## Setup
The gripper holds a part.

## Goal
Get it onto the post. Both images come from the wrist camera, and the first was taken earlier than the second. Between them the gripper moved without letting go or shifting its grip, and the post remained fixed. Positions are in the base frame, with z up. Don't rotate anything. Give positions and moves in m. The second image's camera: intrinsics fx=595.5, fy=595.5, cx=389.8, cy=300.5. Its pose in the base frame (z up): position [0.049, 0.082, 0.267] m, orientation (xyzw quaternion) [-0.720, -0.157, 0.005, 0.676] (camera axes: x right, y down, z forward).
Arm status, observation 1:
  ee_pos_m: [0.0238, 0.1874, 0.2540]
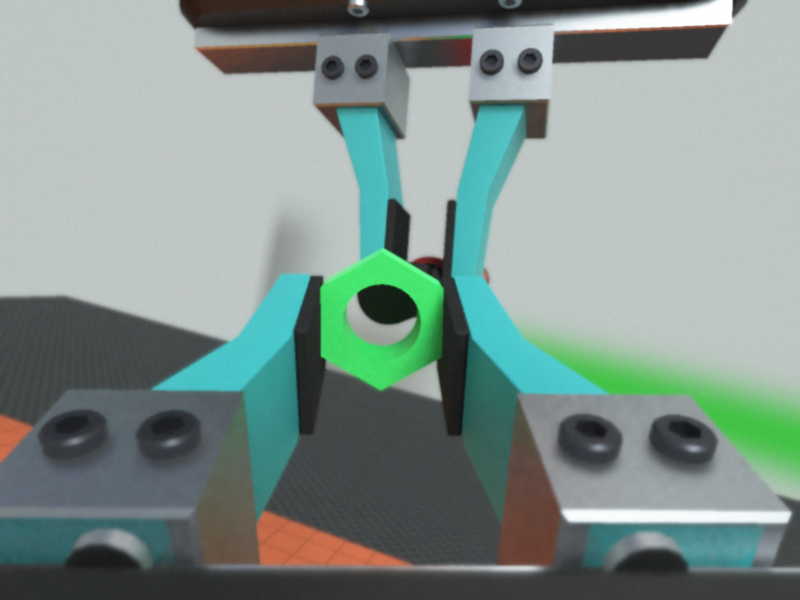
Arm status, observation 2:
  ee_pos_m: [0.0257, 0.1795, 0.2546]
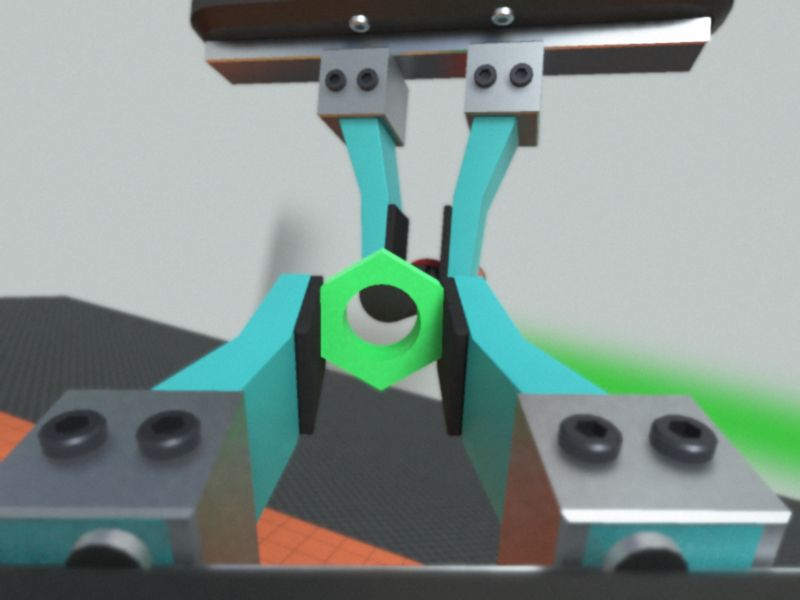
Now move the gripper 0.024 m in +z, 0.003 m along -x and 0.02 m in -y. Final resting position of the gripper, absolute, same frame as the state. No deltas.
[0.0227, 0.1595, 0.2786]
